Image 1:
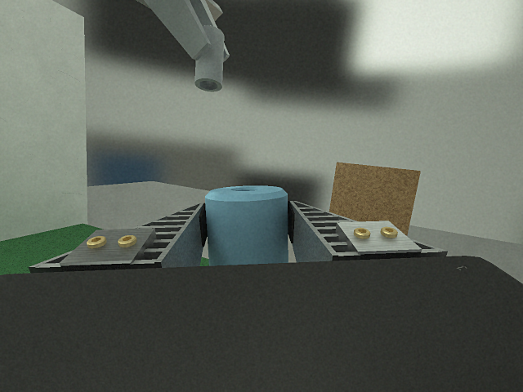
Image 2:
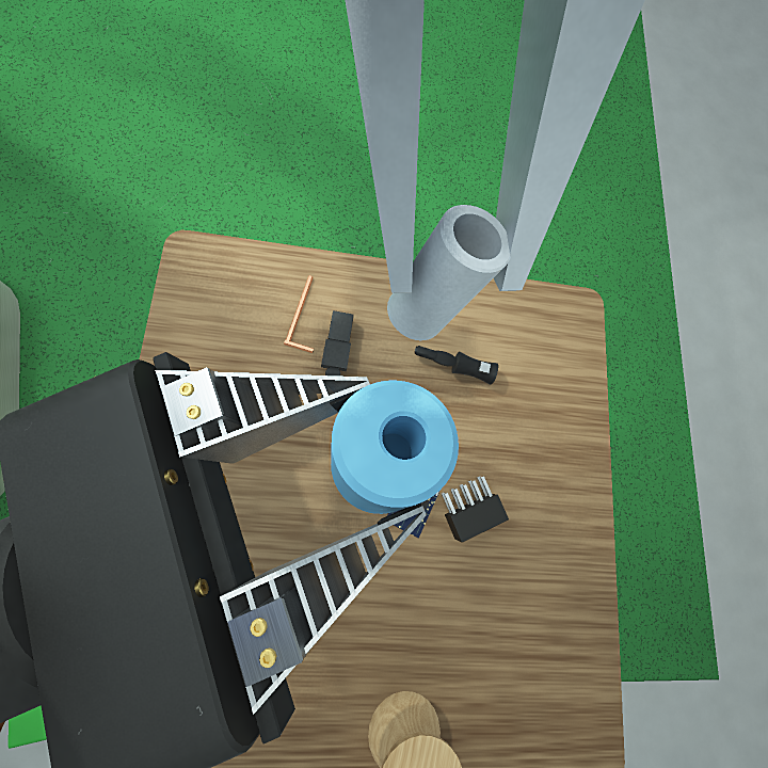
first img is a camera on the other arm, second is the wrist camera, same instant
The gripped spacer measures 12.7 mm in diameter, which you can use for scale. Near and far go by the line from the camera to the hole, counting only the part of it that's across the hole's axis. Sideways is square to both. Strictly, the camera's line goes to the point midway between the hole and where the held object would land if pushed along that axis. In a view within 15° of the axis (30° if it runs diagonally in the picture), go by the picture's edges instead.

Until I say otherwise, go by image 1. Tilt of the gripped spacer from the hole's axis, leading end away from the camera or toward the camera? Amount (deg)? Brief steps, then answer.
Leading end at (208, 85)
20 mm back along its center line: (210, 44)
If it were straight, that would be at (206, 39)
The difference has a component of 3.8 px away from the camera
At about 1.02 px/mm, that's 3.8 / 1.02 = 3.7 mm
Its tail end leans asin(3.7 / 20) = 11° that way, so its leading end points toward the camera
Final answer: Toward, 11°
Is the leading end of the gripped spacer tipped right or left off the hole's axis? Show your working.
Leading end at (208, 85)
20 mm back along its center line: (210, 44)
If it were straight, that would be at (206, 39)
The difference has a component of 3.6 px right
At about 2.17 px/mm, that's 3.6 / 2.17 = 1.7 mm
Its tail end leans asin(1.7 / 20) = 5° that way, so its leading end points left
Final answer: Left
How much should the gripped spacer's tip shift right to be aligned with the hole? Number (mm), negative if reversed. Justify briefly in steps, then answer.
Leading end at (208, 85), hole at (246, 188)
Gap along the axis ≈ 49.9 mm
Pushed straight in, it lands at (214, 189)
Its miss has a component of 32.4 px left
Scale that way ≈ 2.0 px/mm
Offset = 32.4 / 2.0 = 16.2 mm
Final answer: 16.2
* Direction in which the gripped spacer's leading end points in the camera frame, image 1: [-0.03, 1.00, -0.05]
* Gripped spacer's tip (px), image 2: (415, 313)
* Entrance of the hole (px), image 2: (404, 436)
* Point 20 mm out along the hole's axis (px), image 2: (417, 420)
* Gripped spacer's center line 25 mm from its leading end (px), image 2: (477, 236)
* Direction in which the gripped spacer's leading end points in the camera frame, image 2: [-0.32, 0.33, 0.89]
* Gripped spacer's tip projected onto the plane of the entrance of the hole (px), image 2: (385, 389)
